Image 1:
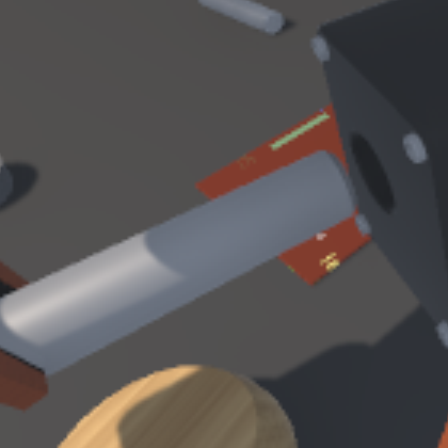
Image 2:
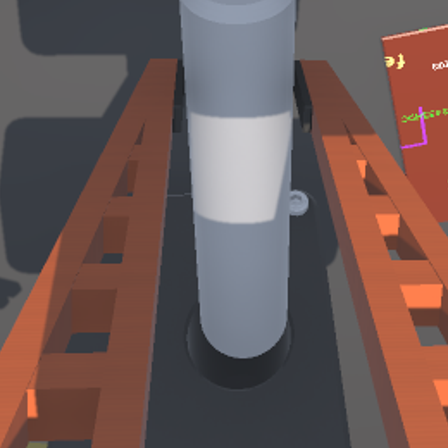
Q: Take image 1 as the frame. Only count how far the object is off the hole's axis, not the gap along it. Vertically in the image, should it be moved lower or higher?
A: Lower
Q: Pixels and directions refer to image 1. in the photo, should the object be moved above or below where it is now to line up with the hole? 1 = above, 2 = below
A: 2
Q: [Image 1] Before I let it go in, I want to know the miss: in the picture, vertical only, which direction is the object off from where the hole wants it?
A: Up
